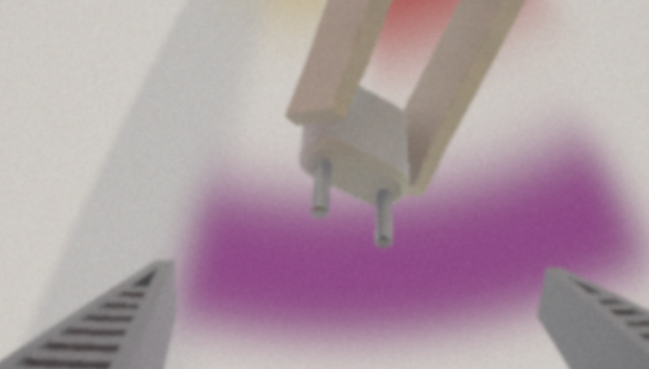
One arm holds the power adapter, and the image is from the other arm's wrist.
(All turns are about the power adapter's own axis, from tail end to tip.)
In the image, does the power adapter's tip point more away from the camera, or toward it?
Toward
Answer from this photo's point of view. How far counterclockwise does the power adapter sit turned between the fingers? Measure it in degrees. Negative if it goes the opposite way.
19
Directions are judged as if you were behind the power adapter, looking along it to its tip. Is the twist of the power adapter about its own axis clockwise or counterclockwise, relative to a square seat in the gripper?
Clockwise
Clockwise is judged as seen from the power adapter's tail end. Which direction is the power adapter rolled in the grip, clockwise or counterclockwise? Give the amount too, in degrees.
19° clockwise
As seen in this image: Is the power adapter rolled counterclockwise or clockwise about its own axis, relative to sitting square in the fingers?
Counterclockwise
